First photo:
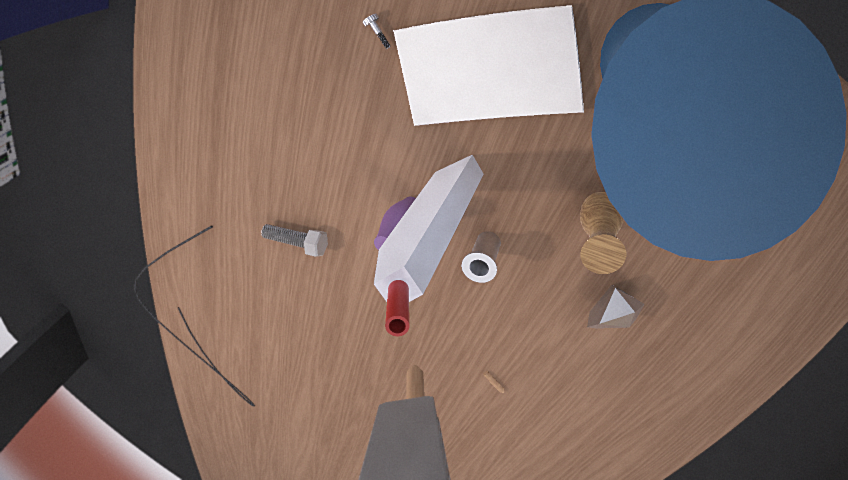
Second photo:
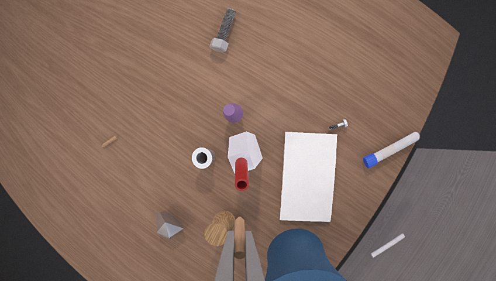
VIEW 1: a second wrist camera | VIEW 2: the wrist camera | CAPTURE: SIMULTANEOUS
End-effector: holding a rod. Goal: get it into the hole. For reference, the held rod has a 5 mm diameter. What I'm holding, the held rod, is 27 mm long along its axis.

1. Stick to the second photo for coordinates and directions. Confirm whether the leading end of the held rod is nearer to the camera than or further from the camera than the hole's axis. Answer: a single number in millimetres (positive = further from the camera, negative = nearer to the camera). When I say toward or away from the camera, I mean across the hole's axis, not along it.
6
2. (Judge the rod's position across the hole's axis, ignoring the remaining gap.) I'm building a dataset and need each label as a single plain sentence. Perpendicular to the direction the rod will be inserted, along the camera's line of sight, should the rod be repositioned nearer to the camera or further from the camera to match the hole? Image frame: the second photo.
It should be repositioned nearer to the camera.
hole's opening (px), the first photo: (397, 326)
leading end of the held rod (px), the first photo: (415, 367)
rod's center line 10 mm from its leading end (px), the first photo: (415, 388)
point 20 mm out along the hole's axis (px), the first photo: (396, 359)
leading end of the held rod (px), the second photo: (239, 218)
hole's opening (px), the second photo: (241, 185)
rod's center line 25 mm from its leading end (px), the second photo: (239, 252)
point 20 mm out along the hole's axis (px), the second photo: (242, 204)
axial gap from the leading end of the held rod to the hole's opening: 24 mm
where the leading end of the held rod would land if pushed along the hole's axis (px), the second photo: (239, 193)
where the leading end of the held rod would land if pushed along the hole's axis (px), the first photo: (413, 326)
